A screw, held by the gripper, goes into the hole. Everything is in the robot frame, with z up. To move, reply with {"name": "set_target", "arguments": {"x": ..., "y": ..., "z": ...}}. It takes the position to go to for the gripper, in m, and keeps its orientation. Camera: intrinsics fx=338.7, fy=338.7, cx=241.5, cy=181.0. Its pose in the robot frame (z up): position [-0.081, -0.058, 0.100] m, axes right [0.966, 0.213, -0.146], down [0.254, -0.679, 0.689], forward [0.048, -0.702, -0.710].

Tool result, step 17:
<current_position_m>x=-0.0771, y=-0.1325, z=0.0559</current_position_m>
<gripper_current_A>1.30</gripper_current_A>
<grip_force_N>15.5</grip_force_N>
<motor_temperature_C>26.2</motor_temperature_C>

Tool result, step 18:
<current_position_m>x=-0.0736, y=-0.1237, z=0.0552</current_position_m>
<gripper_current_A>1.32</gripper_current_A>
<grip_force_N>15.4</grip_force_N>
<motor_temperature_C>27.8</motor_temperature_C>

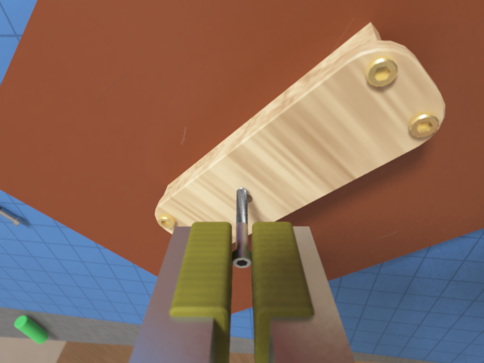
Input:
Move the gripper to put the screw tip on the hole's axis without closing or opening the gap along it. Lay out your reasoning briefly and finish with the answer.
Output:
Now at x=-0.0736, y=-0.1237, z=0.0552
Move by x=0.0019, y=-0.0038, z=0.0000
x: -0.0736 + 0.0019 = -0.0717
y: -0.1237 - 0.0038 = -0.1275
z: 0.0552 + 0.0000 = 0.0552
Final answer: {"name": "set_target", "arguments": {"x": -0.0717, "y": -0.1275, "z": 0.0552}}
